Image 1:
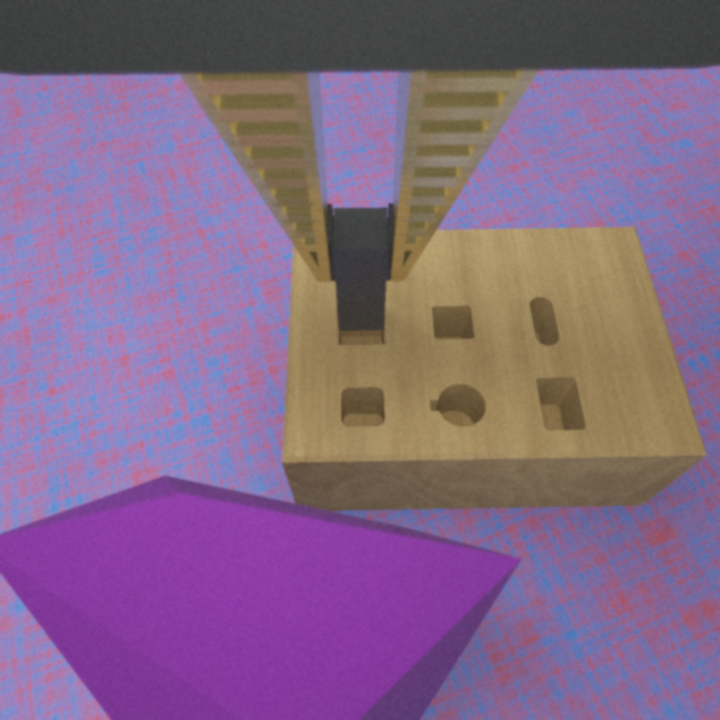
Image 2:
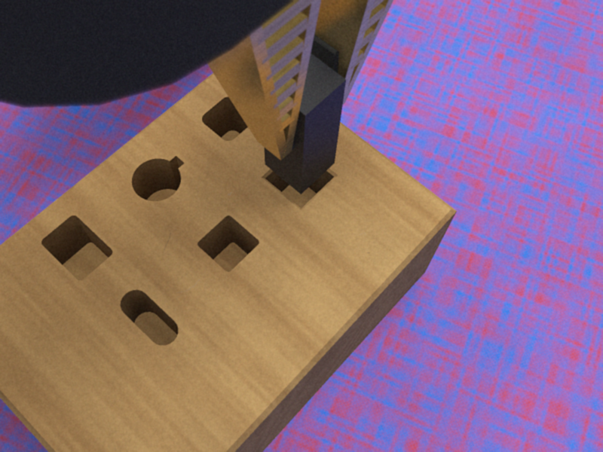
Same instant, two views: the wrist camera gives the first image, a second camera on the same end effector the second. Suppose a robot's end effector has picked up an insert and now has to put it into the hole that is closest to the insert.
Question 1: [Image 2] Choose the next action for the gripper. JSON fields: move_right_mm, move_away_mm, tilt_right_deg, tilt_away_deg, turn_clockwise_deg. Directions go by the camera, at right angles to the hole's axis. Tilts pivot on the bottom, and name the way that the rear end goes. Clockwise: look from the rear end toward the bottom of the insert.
{"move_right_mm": 0.2, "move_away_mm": -0.1, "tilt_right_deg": 0, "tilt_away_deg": 0, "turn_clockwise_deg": 0}
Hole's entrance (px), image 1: (361,323)
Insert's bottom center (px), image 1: (361,311)
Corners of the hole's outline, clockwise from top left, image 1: (338,305), (382,305), (384,342), (338,343)
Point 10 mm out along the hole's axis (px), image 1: (360,302)
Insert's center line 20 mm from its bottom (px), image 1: (360,264)
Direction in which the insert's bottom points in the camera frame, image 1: [0.01, 0.50, 0.87]
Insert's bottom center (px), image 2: (299,163)
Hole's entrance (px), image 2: (299,176)
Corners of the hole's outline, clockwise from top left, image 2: (264,177), (298,146), (334,175), (301,207)
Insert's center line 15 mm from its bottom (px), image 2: (301,129)
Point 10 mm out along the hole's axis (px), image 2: (300,155)
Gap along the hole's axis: 6 mm
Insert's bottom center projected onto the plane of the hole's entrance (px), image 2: (299,176)
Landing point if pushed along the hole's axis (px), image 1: (361,324)
